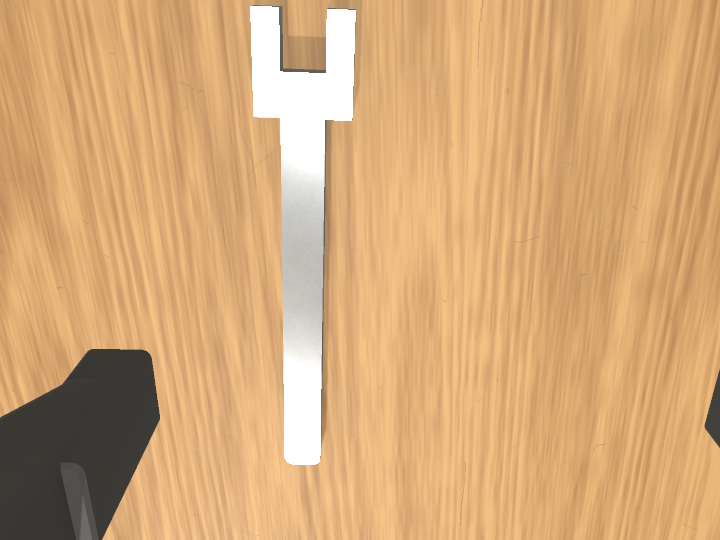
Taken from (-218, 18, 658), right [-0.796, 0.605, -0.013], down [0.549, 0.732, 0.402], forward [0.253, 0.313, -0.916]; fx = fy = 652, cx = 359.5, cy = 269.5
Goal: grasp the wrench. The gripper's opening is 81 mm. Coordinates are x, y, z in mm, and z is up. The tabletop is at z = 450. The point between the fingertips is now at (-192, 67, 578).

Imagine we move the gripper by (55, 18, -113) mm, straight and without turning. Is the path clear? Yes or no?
Yes

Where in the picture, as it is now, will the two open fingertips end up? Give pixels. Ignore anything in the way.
(176, 314) and (417, 317)

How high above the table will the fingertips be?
14 mm
